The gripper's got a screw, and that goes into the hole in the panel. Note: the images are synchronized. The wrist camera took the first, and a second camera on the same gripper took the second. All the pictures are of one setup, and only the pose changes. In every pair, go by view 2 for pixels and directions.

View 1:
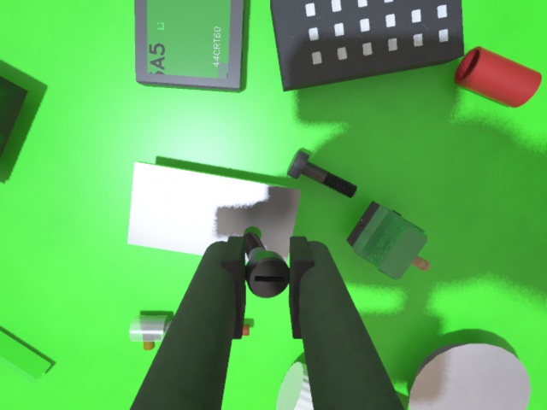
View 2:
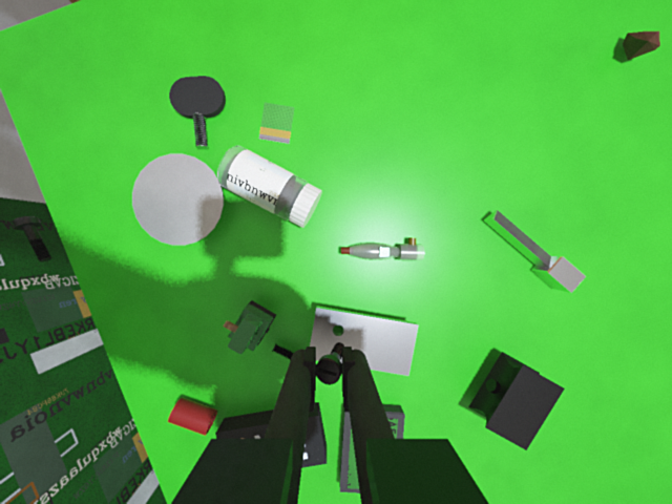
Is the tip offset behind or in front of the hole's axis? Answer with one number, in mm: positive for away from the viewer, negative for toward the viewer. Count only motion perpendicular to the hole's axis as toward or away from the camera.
4.4
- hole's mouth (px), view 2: (338, 330)
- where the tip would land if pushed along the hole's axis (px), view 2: (338, 336)
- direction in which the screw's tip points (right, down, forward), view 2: [0.23, 0.00, 0.97]

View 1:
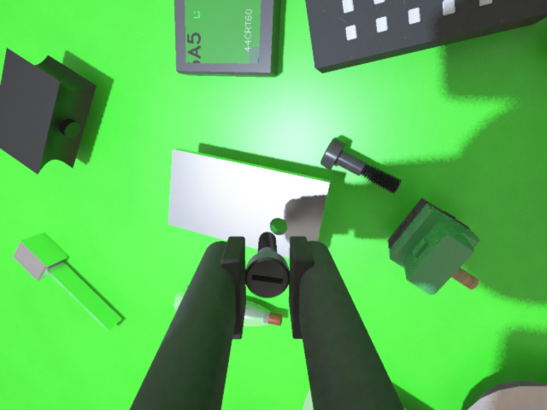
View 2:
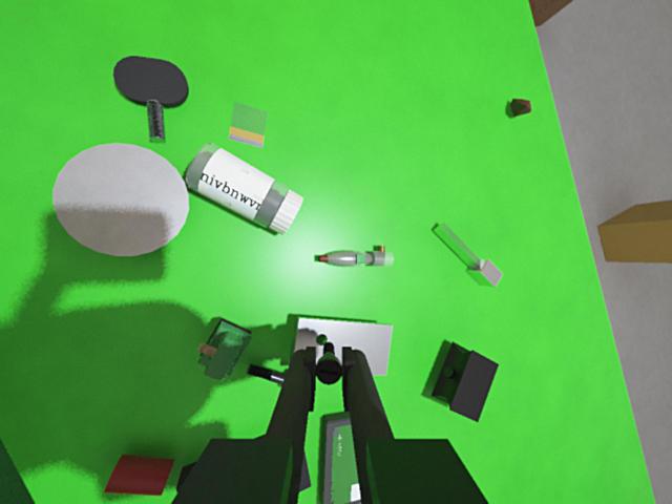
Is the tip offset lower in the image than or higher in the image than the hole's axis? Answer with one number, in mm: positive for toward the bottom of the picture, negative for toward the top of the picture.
-0.4
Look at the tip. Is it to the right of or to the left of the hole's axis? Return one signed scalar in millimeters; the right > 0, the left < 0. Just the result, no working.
0.0
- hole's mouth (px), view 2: (321, 339)
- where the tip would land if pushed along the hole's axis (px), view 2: (321, 339)
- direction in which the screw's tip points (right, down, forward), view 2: [0.00, 0.00, 1.00]

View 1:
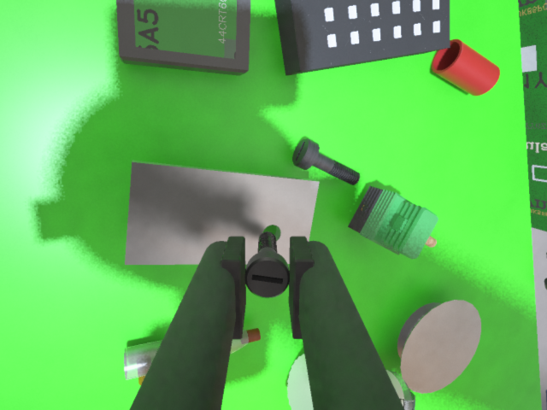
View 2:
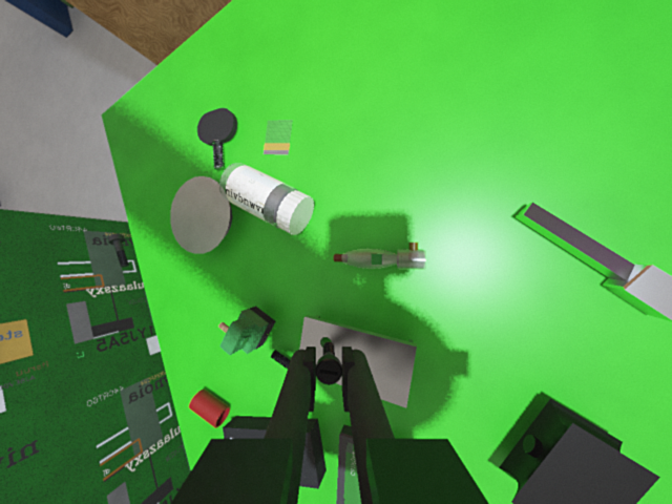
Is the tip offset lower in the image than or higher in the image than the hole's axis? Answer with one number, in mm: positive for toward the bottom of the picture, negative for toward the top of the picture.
0.1
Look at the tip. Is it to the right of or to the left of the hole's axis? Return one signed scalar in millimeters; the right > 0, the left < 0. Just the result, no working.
4.4
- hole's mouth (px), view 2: (325, 343)
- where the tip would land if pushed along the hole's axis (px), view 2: (331, 343)
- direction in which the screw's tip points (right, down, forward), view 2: [0.00, 0.00, 1.00]
